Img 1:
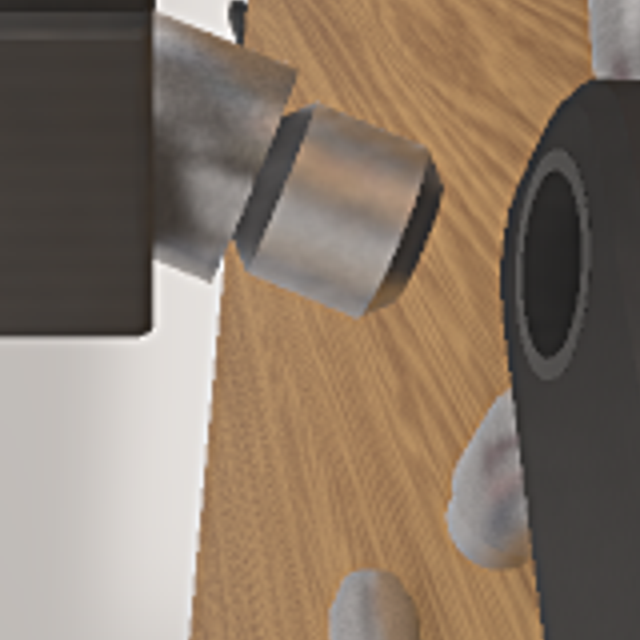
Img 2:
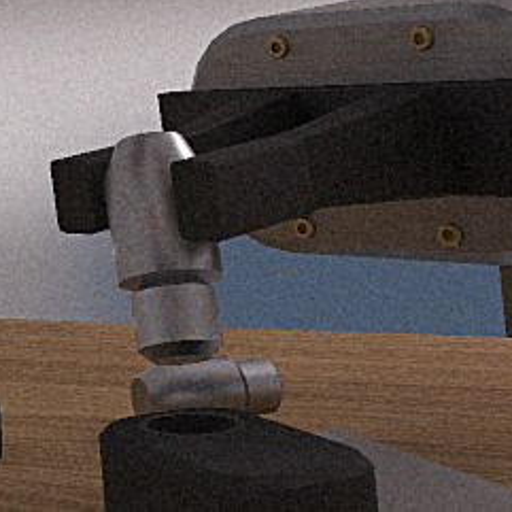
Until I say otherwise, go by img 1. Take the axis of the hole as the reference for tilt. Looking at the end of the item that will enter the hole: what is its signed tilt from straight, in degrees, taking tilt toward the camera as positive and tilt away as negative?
5°

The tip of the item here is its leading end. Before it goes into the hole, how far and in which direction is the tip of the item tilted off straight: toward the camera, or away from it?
5° toward the camera

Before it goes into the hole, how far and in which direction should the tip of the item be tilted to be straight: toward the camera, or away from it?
5° away from the camera

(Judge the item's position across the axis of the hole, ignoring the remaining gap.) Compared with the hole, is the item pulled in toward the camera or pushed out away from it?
Pushed out

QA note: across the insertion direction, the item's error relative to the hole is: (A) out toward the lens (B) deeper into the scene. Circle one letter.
B

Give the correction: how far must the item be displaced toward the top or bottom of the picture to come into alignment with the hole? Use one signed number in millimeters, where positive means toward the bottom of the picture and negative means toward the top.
+1 mm

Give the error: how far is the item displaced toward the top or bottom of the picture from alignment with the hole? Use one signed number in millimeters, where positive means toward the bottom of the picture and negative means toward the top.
-1 mm

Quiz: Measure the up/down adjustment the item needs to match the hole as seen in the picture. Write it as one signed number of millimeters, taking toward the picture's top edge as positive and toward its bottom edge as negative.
-1 mm

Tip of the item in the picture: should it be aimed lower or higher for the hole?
higher
